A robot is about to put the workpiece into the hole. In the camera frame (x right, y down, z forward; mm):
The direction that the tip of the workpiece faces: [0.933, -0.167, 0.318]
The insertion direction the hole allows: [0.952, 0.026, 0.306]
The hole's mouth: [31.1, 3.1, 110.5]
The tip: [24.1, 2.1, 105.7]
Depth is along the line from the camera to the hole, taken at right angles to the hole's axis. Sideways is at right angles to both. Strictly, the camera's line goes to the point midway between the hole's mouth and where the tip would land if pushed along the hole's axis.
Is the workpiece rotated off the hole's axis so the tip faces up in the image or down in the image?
up
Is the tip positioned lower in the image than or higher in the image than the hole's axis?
higher
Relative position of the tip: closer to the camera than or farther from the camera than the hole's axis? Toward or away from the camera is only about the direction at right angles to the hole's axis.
closer
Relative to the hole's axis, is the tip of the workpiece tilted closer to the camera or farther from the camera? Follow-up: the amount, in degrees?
1 deg farther
